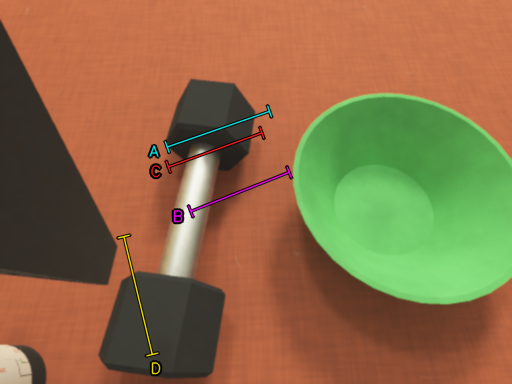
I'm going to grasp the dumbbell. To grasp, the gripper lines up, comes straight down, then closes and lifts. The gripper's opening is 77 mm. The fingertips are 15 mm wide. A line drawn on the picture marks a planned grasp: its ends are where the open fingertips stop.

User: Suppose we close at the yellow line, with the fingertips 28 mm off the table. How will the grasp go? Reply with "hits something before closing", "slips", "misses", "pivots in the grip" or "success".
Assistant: hits something before closing
